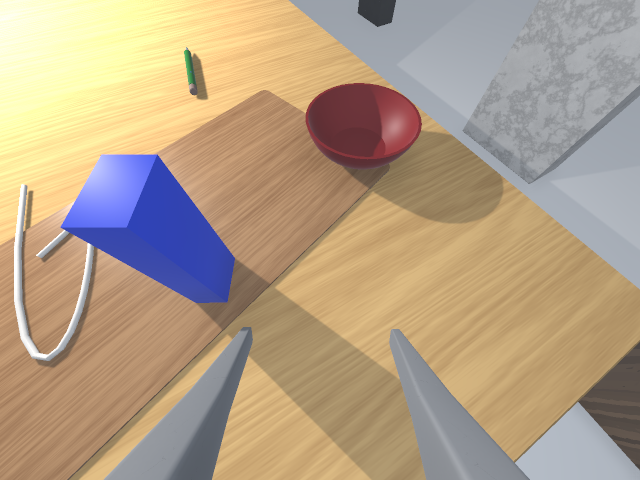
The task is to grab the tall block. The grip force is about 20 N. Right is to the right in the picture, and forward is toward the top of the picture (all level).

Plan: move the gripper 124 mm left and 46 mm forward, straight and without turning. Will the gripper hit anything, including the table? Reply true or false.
true
